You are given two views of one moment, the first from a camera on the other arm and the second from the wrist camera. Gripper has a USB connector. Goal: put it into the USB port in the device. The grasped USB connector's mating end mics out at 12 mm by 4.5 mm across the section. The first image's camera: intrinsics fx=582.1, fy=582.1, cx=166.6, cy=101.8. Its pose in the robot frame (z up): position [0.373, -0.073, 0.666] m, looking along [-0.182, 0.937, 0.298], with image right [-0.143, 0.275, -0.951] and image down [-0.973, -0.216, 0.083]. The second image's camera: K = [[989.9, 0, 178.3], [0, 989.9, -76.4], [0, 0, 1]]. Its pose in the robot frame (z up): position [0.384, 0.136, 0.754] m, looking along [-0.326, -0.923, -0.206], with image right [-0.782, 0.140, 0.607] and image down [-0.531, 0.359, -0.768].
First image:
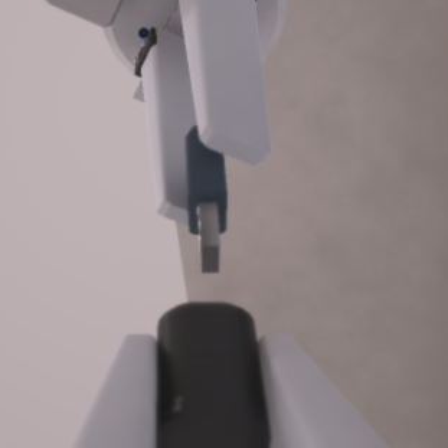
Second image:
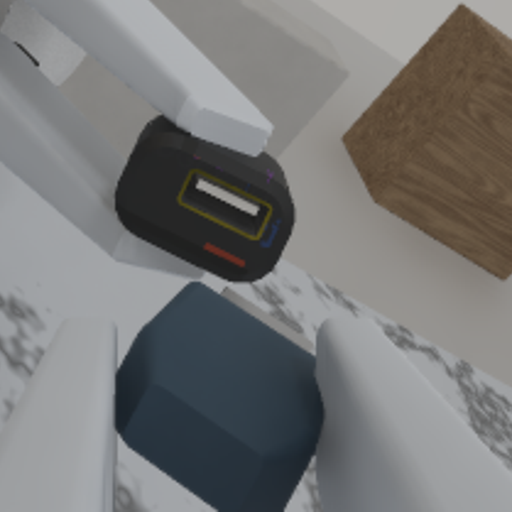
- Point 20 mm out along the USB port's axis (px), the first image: (188, 265)
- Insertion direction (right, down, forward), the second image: [0.04, 0.03, 1.00]
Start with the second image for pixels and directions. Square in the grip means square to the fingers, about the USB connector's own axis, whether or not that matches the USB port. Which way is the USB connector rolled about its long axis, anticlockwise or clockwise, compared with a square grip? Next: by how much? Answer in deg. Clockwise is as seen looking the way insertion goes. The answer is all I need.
Clockwise, 29°
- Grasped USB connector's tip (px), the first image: (210, 260)
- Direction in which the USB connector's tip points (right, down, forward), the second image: [0.24, 0.13, 0.96]
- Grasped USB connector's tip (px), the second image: (260, 330)
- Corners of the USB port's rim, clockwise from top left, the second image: (193, 170), (270, 207), (256, 237), (179, 200)
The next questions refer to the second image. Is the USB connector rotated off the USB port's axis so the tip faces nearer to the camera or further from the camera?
Further
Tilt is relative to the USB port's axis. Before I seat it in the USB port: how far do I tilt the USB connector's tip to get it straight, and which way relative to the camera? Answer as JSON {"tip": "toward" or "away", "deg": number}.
{"tip": "toward", "deg": 6}
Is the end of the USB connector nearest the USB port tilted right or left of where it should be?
right
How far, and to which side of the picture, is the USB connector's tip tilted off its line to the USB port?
11° to the right
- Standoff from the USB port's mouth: 28 mm
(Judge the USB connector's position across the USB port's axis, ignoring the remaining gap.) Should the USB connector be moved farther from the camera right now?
No
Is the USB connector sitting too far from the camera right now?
Yes
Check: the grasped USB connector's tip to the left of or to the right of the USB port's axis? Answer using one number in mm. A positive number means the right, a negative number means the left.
4
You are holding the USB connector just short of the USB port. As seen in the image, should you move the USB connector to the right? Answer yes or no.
No
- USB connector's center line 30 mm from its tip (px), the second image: (207, 421)
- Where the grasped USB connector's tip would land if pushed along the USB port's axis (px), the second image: (252, 258)
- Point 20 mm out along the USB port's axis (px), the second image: (225, 244)
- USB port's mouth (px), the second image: (224, 204)
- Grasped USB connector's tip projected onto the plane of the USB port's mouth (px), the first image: (219, 373)
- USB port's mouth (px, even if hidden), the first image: (191, 350)
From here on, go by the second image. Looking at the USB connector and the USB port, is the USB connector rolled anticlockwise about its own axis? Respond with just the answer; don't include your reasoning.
No
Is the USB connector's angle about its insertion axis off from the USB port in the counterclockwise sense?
No.
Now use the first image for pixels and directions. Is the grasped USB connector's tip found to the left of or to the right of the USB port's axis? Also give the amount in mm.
Right, 5 mm
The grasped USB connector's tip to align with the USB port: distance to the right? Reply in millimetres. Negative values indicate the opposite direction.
-5
